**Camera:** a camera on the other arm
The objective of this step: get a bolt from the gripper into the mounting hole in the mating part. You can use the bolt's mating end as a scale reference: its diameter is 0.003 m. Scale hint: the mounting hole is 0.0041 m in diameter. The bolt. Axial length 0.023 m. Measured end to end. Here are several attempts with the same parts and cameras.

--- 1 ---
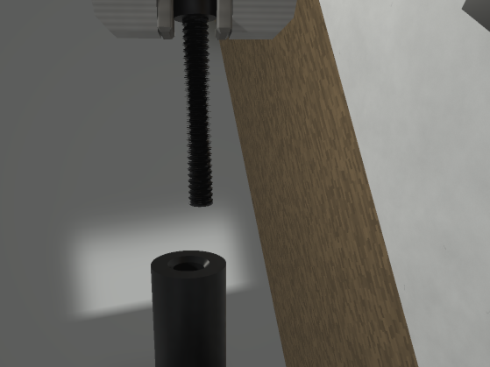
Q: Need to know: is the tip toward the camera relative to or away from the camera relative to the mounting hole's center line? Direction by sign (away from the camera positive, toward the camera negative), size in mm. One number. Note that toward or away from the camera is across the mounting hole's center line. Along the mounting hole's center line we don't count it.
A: -3
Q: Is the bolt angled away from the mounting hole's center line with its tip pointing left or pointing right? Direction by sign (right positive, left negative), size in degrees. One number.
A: 1
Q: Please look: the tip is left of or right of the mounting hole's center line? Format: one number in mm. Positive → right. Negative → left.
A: 2
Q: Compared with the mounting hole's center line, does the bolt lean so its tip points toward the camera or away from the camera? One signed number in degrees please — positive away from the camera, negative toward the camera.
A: 0
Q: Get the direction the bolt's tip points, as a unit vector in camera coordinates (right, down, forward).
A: [0.03, 0.97, 0.23]

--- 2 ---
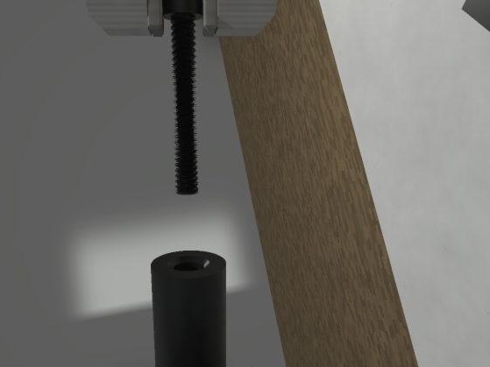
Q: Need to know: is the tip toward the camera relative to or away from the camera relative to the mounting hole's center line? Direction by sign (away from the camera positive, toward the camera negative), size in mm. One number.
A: 0
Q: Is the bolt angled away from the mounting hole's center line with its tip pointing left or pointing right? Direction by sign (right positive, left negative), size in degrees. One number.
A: 0
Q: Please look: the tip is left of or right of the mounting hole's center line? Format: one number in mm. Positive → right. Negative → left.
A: 0
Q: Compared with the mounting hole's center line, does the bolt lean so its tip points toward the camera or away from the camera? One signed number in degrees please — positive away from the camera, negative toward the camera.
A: 0
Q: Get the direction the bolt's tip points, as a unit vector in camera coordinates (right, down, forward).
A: [0.01, 0.97, 0.23]
